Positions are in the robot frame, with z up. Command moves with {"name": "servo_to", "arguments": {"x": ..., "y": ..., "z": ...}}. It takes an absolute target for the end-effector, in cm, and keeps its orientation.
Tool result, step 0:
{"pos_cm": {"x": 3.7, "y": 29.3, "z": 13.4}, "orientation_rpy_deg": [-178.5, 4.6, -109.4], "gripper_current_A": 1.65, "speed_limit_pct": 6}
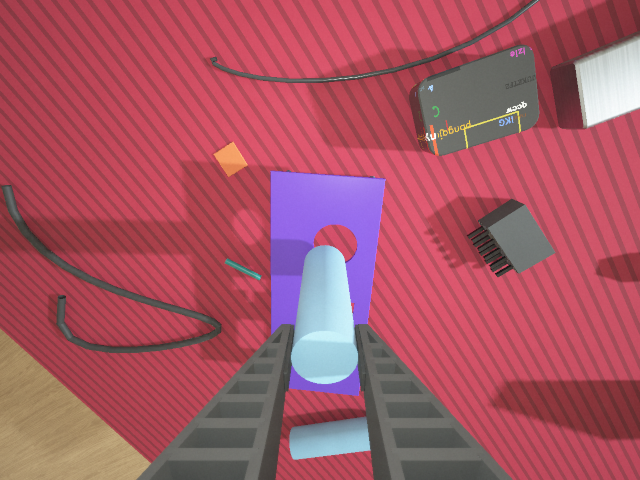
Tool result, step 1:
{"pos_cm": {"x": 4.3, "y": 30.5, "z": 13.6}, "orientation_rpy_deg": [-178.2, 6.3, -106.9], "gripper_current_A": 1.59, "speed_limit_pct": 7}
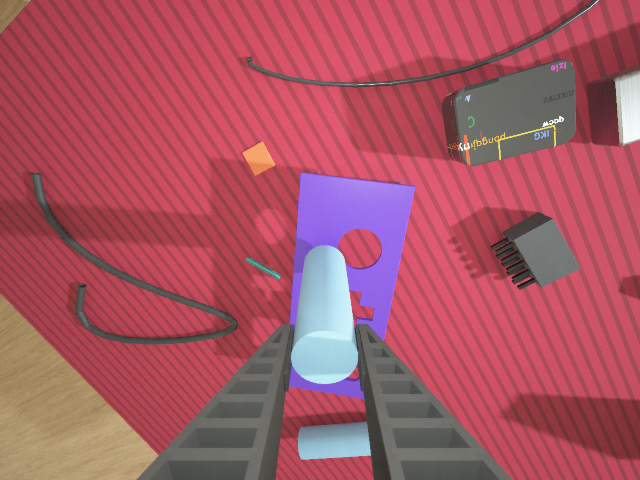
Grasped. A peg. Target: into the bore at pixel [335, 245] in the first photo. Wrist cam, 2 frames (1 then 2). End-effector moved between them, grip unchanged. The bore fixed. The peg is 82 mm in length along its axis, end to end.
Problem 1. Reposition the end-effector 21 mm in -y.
{"name": "servo_to", "arguments": {"x": 4.3, "y": 28.4, "z": 13.6}}
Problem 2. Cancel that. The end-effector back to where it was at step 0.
{"name": "servo_to", "arguments": {"x": 3.7, "y": 29.3, "z": 13.4}}
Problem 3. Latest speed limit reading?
7%
